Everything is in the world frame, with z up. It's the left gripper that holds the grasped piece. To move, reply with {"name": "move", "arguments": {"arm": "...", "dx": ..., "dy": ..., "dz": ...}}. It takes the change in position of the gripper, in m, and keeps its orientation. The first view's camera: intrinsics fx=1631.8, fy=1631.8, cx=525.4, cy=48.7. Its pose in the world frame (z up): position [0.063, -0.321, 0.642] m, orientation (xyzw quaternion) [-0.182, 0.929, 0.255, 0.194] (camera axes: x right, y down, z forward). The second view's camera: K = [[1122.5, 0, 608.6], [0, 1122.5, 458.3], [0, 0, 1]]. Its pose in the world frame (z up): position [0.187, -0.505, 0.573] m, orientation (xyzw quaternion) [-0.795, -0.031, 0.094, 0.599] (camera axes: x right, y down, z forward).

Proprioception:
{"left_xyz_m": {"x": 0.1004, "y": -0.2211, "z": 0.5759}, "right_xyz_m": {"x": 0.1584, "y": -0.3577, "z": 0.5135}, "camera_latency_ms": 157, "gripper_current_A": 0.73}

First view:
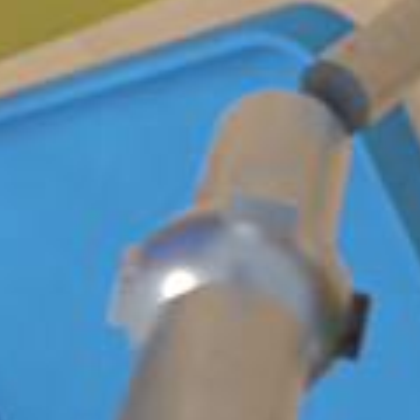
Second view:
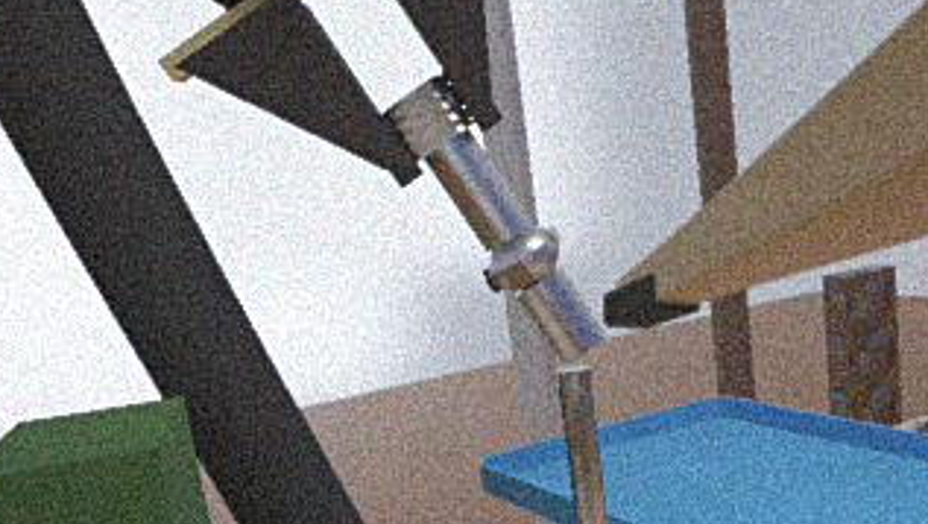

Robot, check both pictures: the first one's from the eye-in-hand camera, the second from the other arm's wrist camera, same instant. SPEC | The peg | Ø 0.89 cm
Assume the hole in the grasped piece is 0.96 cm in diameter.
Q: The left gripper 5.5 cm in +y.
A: {"name": "move", "arguments": {"arm": "left", "dx": 0.0000, "dy": 0.0550, "dz": 0.0000}}

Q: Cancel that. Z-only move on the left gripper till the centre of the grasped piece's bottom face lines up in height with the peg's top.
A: {"name": "move", "arguments": {"arm": "left", "dx": 0.0000, "dy": 0.0000, "dz": -0.0044}}
